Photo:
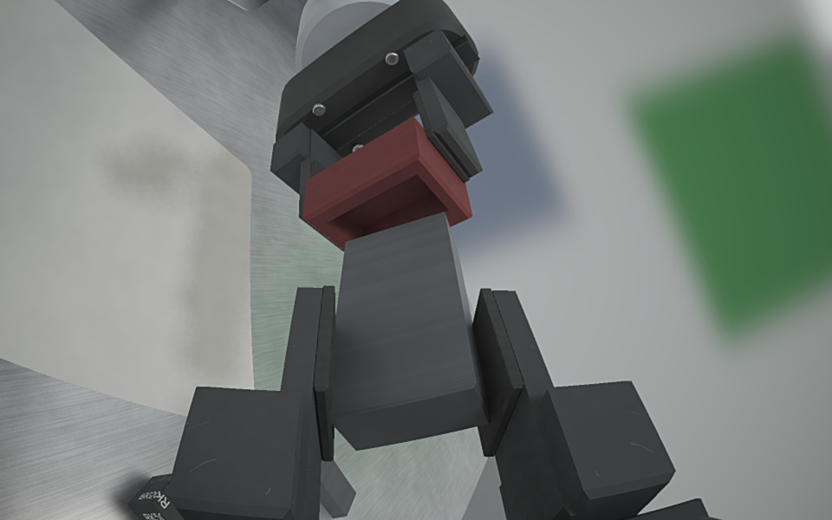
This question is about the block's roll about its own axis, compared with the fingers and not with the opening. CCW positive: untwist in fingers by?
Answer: -24°
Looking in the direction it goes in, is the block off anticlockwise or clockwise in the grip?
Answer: anticlockwise
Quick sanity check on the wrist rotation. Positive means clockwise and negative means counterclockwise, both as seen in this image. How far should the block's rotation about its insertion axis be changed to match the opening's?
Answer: -15°
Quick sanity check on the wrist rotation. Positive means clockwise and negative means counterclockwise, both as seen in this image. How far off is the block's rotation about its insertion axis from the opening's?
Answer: 15°
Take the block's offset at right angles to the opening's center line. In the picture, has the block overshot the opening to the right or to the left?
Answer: It has overshot to the right.
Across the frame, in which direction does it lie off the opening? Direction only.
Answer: right
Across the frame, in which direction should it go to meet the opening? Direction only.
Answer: left
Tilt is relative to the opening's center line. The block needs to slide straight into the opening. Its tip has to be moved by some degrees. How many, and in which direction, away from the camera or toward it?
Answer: 16 degrees, toward the camera.
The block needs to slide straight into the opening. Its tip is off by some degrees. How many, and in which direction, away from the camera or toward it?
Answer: 16 degrees, away from the camera.
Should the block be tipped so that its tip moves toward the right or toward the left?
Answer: Its tip should move toward the left.
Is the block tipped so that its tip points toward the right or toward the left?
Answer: Its tip points toward the right.
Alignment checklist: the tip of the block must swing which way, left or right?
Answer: left
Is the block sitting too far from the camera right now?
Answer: No
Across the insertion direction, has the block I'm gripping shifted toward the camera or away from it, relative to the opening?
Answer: It has shifted toward the camera.
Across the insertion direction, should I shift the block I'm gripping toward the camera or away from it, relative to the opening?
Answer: I should shift it away from the camera.
